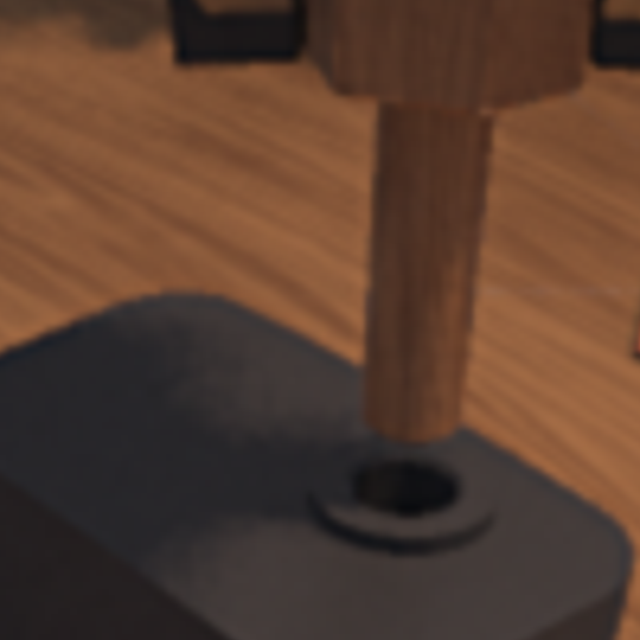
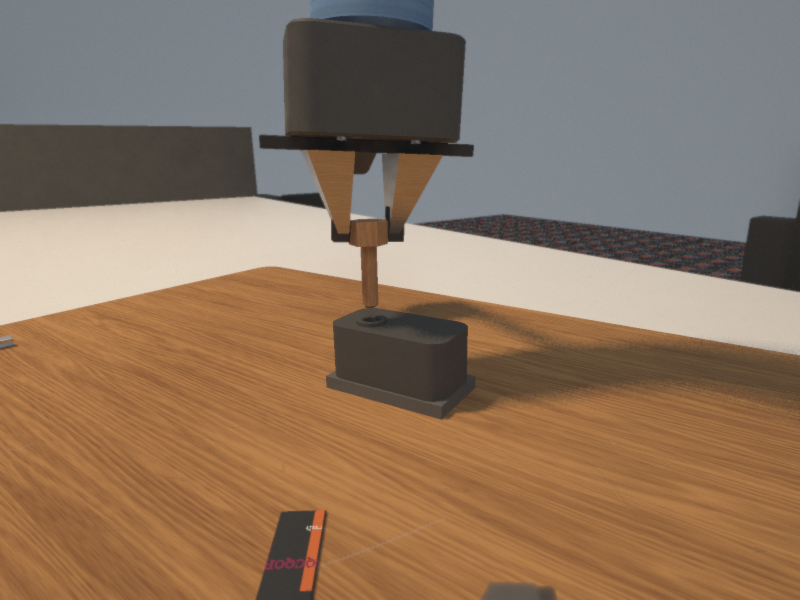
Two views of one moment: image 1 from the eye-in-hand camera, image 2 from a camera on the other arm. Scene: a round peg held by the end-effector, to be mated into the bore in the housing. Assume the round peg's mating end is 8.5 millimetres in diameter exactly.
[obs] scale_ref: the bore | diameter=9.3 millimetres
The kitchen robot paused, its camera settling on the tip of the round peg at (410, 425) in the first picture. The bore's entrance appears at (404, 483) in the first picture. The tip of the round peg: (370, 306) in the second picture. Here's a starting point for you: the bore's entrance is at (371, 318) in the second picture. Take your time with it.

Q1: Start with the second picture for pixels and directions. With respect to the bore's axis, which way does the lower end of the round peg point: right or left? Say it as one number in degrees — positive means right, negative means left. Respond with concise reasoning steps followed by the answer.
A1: Lower end at (370, 306)
30 mm back along its center line: (368, 250)
If it were straight, that would be at (368, 250)
The difference has a component of 0.0 px right
At about 1.95 px/mm, that's 0.0 / 1.95 = 0.0 mm
Its upper end leans asin(0.0 / 30) = 0° that way
Final answer: 0
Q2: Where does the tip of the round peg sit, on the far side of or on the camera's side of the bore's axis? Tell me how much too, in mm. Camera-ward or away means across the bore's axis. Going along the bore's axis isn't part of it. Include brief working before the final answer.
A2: The second picture: lower end at (370, 306), bore at (371, 318)
The first picture: lower end at (410, 425), bore at (404, 483)
Let g be the gap along the axis, d the offset away from the second picture's camera, and s the offset to the right in the second picture
s ≈ -0.2 mm
In the second picture it looks 6.5 mm out along the axis: 0.95 g + 0.31 d = 6.5
In the first picture it looks 5.1 mm out along the axis: 0.83 g - 0.56 d + 0.08 s = 5.1
Solving: g = 6.6 mm, d = 0.7 mm
Final answer: Far side, 0.7 mm
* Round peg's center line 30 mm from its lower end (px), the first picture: (436, 105)
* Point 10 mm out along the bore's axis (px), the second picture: (370, 300)
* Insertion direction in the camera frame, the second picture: [0.02, 0.96, 0.27]
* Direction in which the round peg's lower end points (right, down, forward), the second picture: [0.02, 0.97, 0.25]
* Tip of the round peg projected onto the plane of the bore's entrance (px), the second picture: (371, 318)
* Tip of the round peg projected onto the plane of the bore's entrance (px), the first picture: (405, 488)
